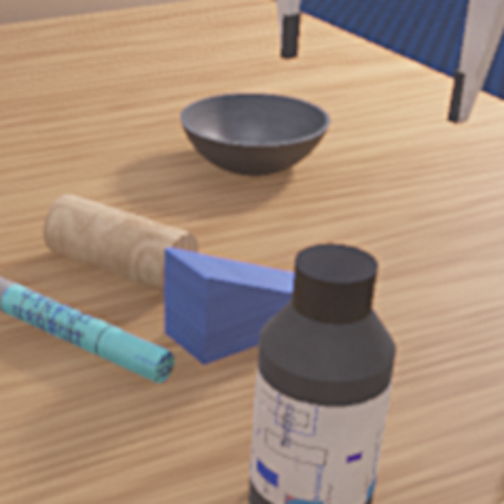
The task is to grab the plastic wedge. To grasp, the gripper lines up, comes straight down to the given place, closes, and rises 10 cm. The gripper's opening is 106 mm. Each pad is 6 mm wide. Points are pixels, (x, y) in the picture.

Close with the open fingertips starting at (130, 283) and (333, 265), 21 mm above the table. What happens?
It slips out of the fingers as they lift.
